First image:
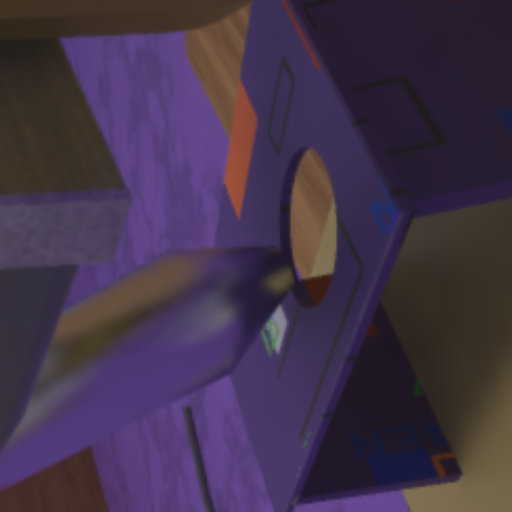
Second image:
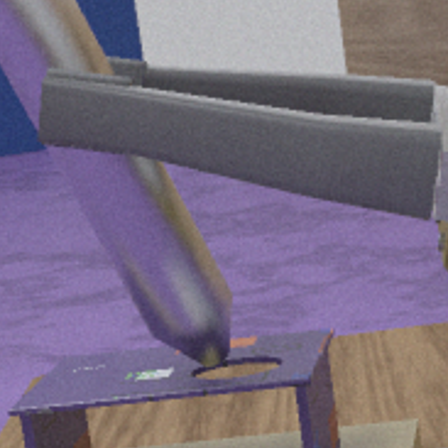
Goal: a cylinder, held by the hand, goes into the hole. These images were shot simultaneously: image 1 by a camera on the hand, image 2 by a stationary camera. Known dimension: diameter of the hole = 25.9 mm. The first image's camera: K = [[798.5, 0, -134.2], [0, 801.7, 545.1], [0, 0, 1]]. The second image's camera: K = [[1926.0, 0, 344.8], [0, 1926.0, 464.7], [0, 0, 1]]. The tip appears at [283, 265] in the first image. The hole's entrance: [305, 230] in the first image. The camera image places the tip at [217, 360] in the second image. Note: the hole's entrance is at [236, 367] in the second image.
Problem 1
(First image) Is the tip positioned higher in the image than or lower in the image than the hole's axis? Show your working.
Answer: Tip at [283, 265], hole at [305, 230]
Gap along the axis ≈ 3.2 mm
Pushed straight in, it lands at [303, 261]
Its miss has a component of 30.6 px toward the bottom of the picture
Scale that way ≈ 6.13 px/mm
Offset = 30.6 / 6.13 = 5.0 mm
So: Lower
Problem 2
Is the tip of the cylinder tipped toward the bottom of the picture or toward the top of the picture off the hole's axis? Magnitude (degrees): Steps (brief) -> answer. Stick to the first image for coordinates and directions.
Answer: Tip at [283, 265]
30 mm back along its center line: [120, 354]
If it were straight, that would be at [106, 301]
The difference has a component of 55.9 px toward the bottom of the picture
At about 5.57 px/mm, that's 55.9 / 5.57 = 10.0 mm
Its tail end leans asin(10.0 / 30) = 19° that way, so its tip points toward the top of the picture
So: 19° up
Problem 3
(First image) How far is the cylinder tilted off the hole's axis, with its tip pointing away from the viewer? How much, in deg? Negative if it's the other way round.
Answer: -7
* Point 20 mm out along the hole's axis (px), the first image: [181, 256]
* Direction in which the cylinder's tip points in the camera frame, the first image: [0.82, -0.42, -0.37]
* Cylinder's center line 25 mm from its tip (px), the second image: [175, 282]
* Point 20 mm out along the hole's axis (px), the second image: [226, 297]
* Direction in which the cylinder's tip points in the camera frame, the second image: [0.44, 0.82, 0.36]
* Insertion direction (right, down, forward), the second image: [0.12, 0.96, 0.25]
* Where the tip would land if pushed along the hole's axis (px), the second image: [219, 371]
